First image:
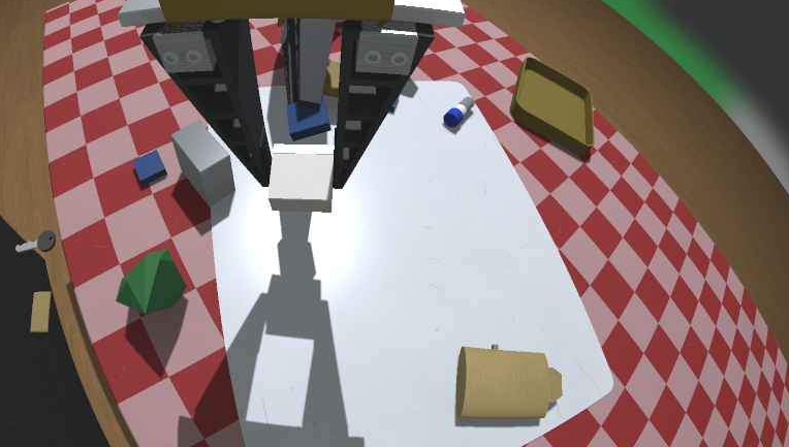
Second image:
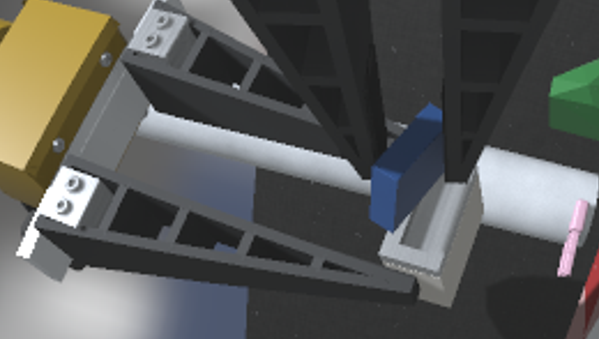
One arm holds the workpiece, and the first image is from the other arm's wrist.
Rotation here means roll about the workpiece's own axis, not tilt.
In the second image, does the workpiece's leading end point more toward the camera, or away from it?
away
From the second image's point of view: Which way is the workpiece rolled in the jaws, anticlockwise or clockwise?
clockwise
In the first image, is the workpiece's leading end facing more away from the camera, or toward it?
toward
